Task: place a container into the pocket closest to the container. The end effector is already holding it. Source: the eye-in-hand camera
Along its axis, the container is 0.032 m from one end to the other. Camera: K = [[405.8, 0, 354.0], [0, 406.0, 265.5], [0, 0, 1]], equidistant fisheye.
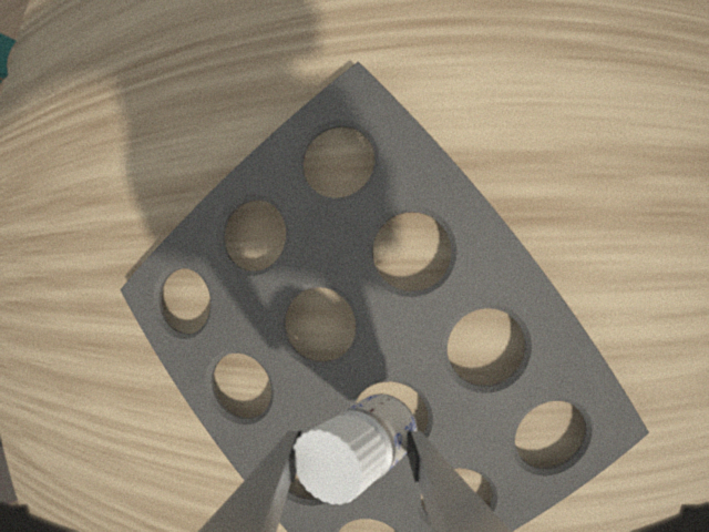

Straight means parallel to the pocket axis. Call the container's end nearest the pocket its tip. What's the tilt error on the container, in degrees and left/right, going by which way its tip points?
16.3° right
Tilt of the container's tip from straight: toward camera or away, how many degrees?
Toward, 5.8°
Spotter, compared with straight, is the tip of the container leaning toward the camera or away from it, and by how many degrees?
Toward the camera, 5.8°
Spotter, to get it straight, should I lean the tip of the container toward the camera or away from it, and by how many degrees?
Away from the camera, 5.8°
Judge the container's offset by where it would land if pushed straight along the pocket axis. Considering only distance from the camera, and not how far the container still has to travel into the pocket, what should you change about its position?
Move it farther from the camera
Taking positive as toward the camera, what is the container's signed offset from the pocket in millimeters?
+4.6 mm
